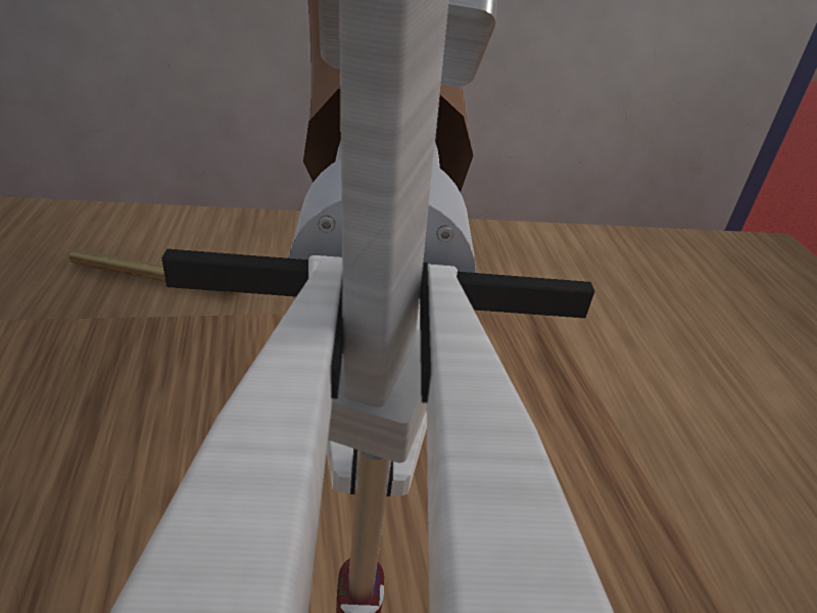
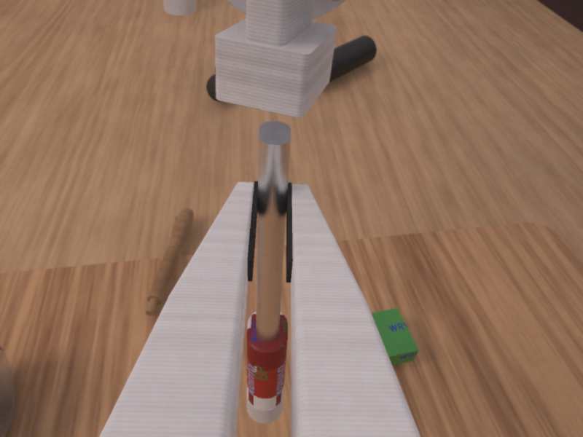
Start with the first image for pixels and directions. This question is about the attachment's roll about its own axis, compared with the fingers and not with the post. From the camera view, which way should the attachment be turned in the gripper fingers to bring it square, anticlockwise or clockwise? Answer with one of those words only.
anticlockwise
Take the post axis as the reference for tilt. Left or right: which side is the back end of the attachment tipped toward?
Left
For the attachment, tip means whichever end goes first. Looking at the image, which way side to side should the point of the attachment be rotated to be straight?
Left
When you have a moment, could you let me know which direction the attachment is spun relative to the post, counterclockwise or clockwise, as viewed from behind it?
Clockwise
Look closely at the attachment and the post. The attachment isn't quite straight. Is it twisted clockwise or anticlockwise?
clockwise
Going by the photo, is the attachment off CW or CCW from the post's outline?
It's off 18.5° CW.
